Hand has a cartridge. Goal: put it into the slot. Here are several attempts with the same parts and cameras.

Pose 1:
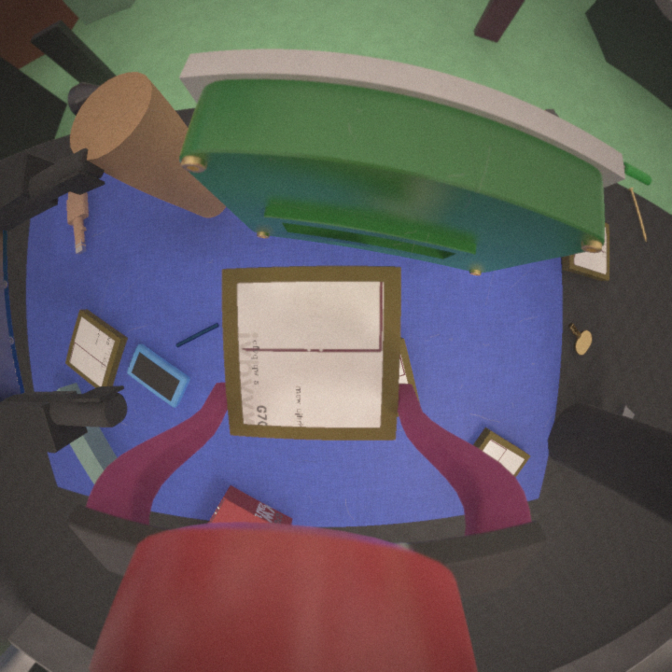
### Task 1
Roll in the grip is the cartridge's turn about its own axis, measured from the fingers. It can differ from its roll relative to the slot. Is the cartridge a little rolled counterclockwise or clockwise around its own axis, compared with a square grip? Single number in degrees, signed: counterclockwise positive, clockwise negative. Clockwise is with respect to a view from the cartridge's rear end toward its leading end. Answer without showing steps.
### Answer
2

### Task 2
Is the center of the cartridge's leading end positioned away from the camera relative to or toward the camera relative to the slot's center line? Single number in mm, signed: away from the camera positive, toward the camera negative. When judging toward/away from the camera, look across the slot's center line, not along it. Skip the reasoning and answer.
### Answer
-8

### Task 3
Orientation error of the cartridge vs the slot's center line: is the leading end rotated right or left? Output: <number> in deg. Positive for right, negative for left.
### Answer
-9

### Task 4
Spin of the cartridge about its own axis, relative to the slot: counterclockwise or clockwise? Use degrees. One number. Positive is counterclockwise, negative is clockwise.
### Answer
2

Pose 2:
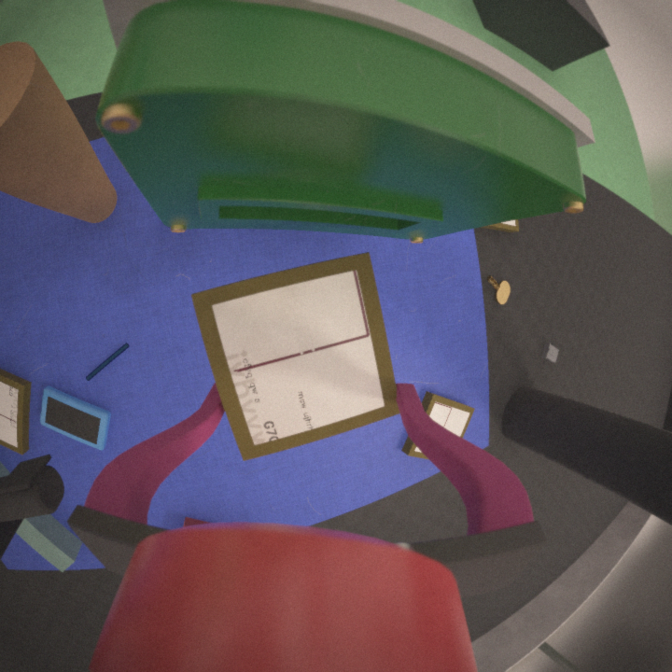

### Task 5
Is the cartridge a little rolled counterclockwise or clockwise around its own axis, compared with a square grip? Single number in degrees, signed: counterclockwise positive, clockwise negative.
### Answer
-14

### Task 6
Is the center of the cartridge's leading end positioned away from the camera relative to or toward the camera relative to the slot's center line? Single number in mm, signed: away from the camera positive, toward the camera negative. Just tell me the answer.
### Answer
9

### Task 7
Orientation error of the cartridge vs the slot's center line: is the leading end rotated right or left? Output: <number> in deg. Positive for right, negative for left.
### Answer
-13

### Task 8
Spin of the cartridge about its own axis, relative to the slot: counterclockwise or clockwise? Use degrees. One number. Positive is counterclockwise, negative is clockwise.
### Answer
7

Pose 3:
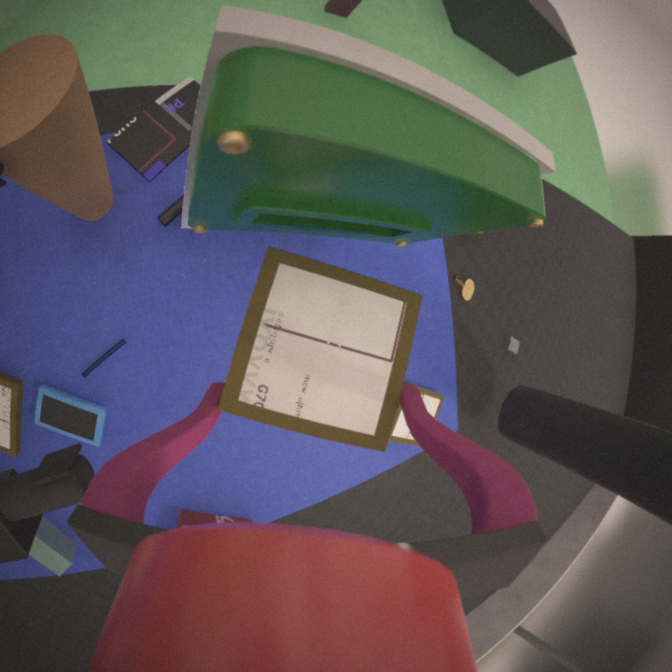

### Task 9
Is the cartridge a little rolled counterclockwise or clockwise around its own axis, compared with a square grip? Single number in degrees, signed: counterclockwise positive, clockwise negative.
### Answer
-10

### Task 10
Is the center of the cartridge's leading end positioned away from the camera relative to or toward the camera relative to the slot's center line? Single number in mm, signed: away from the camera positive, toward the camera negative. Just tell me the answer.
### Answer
1

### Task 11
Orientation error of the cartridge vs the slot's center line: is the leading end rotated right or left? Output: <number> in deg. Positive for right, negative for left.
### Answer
15

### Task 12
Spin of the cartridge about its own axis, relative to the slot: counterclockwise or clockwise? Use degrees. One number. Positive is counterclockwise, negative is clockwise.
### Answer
20

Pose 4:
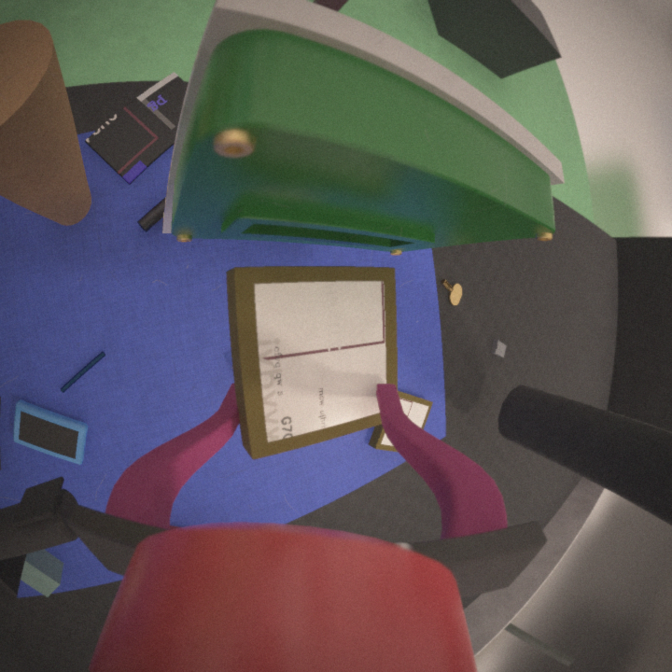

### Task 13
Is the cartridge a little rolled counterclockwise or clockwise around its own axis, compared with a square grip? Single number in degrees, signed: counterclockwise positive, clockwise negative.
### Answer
-31

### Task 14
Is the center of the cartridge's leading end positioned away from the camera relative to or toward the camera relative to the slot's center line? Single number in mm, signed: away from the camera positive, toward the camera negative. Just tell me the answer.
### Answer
-2

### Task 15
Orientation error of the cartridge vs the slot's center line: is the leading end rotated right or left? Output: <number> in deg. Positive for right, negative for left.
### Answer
-3

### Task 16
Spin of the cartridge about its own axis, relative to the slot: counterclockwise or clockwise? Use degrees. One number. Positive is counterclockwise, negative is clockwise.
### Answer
0

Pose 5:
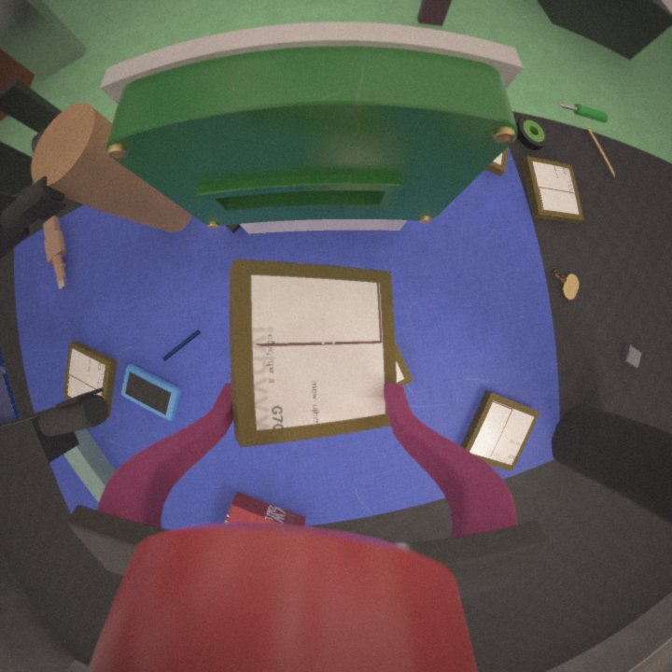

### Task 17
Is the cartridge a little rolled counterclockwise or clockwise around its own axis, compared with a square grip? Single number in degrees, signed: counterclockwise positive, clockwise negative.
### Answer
-25

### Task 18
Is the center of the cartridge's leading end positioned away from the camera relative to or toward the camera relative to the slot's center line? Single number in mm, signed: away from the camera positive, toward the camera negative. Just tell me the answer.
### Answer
-2

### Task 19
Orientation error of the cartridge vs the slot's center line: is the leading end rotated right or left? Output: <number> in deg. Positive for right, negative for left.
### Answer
-1

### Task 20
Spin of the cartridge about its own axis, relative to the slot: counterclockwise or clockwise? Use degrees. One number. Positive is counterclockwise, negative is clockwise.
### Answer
-26
